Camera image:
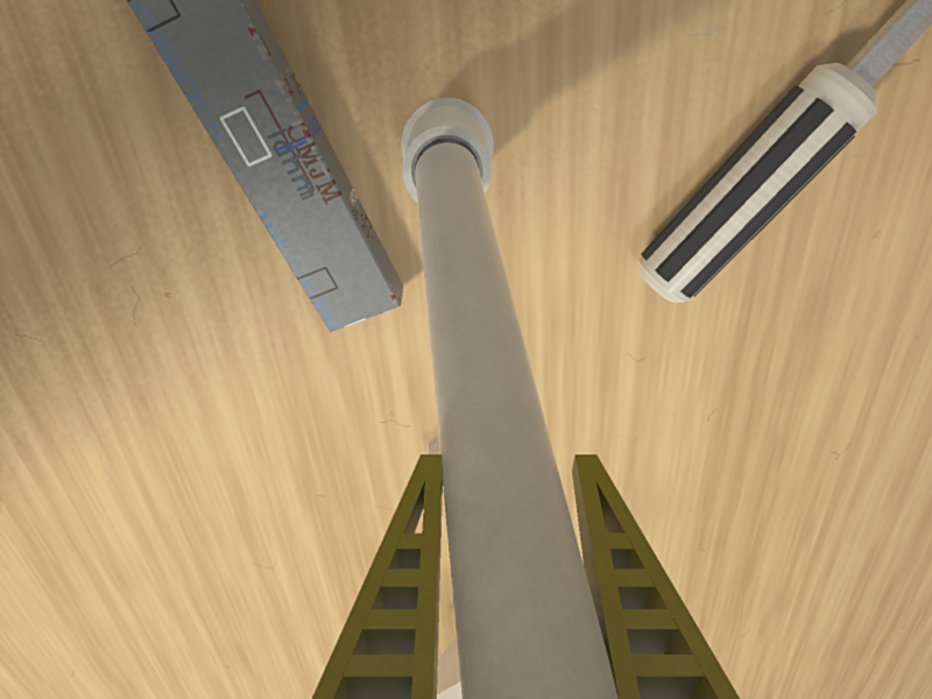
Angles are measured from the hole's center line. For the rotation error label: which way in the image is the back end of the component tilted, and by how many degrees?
Right, 5.0°

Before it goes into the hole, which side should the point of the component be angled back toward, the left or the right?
It should be angled back toward the right.

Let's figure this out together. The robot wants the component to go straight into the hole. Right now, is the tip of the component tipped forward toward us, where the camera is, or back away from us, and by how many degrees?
Forward toward us, 8.8 degrees.
